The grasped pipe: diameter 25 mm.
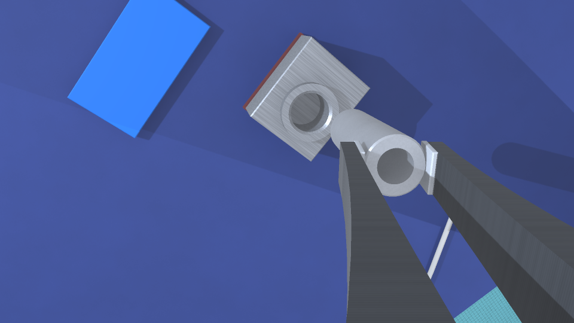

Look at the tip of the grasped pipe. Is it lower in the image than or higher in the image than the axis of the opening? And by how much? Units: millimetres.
1.9 mm lower

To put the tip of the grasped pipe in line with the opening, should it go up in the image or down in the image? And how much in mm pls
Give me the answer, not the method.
1.9 mm up

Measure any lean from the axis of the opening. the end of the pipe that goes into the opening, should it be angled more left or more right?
left

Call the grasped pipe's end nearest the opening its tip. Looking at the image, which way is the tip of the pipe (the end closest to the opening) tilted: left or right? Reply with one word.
right

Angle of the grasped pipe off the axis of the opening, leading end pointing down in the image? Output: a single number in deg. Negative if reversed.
4.8

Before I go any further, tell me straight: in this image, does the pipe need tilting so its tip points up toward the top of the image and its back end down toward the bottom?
Yes
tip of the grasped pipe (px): [351, 130]
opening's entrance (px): [310, 113]
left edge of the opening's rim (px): [291, 114]
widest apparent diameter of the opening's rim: 40 px
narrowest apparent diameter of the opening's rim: 37 px
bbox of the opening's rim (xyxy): [291, 93, 329, 132]
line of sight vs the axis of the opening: 18.8°
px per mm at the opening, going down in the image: 1.5
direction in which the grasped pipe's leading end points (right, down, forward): [-0.06, -0.23, 0.97]
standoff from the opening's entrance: 42.8 mm
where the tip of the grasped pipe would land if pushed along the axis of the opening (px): [330, 115]
